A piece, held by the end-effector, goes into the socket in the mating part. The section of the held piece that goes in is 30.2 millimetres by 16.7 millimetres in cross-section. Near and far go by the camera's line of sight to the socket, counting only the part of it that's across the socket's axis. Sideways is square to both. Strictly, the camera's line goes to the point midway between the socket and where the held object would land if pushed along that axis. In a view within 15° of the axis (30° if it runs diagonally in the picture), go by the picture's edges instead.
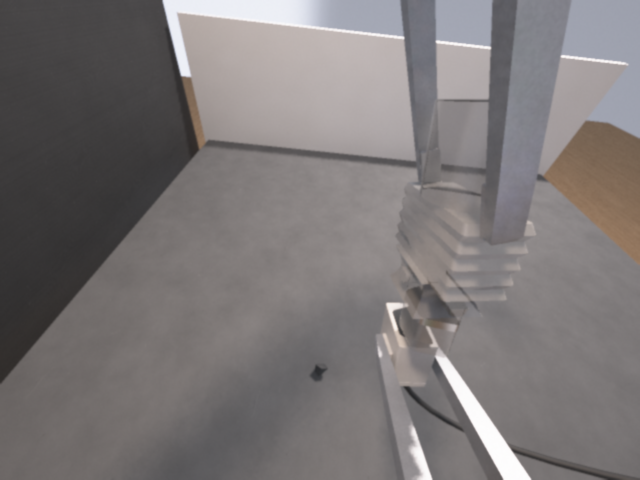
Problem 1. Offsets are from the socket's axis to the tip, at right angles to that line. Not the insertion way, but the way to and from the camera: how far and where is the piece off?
12 mm too close to the camera

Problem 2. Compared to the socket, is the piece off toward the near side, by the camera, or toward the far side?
Toward the near side, 12 mm.

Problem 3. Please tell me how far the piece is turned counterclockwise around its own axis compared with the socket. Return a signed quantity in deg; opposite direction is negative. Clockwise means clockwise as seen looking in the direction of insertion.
4.8

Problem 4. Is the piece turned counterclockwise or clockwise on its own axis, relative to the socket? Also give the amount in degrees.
4.8 degrees counterclockwise

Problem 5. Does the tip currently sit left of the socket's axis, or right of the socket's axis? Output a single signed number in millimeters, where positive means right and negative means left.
6

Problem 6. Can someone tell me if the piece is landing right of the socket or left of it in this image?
It's landing right of it.

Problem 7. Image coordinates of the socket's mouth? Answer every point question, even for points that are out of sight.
(409, 322)

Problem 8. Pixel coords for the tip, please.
(419, 335)

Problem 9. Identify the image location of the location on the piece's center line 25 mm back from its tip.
(429, 298)

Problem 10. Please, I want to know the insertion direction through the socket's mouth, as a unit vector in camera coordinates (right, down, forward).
[-0.03, 0.89, 0.46]

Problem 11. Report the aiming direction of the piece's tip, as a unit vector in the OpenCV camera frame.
[-0.03, 0.89, 0.46]

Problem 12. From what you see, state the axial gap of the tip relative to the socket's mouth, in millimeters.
4
